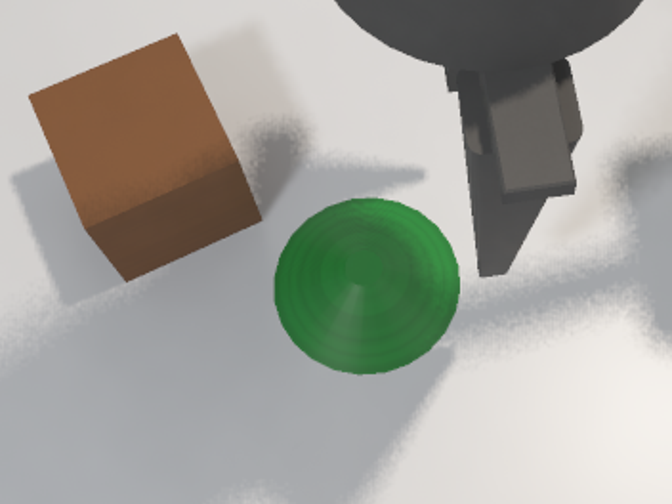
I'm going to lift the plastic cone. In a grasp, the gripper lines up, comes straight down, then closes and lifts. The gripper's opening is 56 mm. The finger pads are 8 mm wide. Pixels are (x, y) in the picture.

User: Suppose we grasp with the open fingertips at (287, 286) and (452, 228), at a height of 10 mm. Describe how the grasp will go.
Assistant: It slips out of the fingers as they lift.
